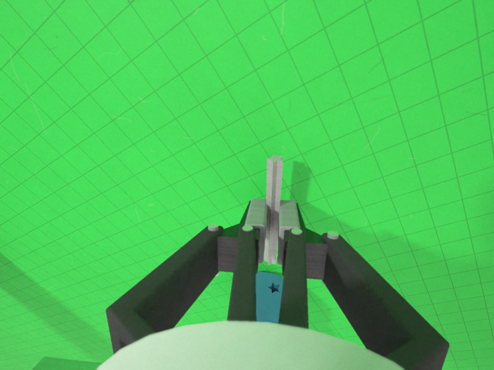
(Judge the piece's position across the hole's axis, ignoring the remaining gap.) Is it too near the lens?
No

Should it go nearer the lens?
Yes

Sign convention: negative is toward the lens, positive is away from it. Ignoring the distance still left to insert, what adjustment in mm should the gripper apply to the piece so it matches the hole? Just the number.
-1.2

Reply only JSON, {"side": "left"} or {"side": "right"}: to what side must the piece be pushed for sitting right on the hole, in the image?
{"side": "right"}
